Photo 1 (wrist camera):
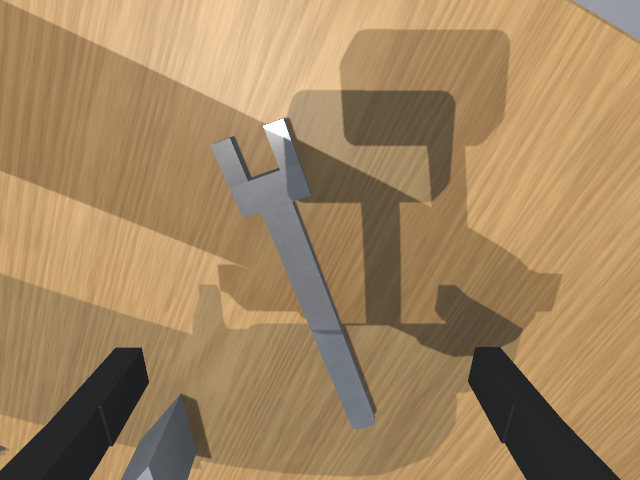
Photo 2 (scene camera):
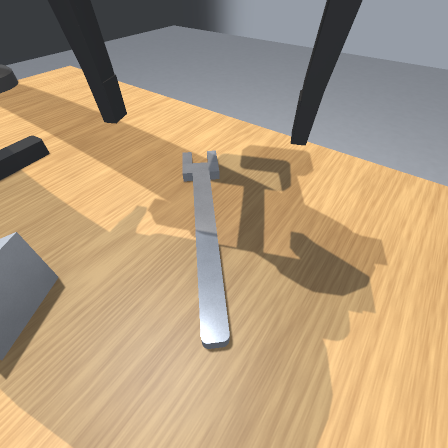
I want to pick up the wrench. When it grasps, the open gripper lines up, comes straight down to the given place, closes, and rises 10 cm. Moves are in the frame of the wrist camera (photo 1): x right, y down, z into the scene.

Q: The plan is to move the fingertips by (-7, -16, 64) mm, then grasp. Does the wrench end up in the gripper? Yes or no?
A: Yes
